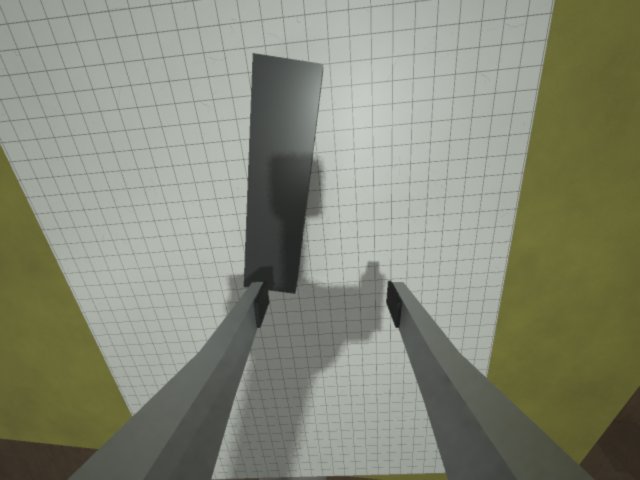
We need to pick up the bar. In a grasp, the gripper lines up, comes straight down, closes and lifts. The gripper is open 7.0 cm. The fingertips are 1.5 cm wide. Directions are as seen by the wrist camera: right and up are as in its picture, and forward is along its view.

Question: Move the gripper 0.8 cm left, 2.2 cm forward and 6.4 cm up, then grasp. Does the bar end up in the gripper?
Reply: No.
